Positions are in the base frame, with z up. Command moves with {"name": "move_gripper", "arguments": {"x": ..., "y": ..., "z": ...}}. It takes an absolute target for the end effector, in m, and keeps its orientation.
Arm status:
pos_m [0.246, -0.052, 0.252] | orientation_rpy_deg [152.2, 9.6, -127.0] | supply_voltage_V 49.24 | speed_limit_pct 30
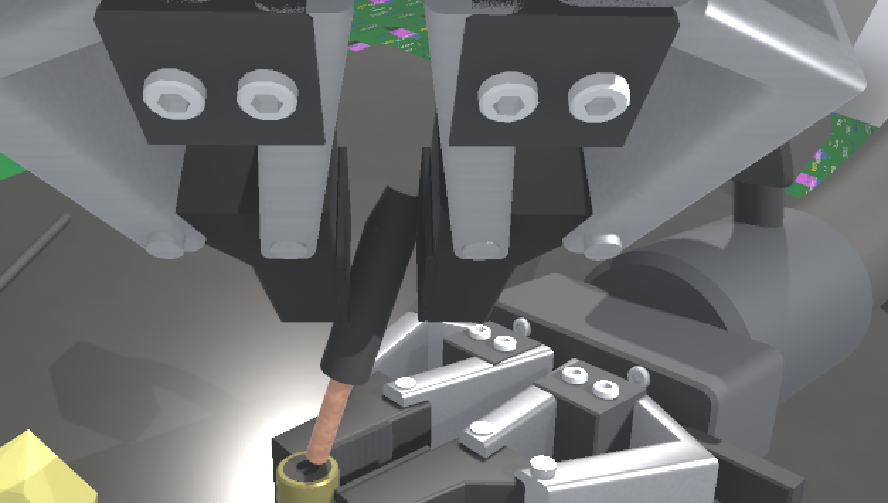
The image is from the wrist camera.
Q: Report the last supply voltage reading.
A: 49.24 V

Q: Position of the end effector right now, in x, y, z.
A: [0.246, -0.052, 0.252]
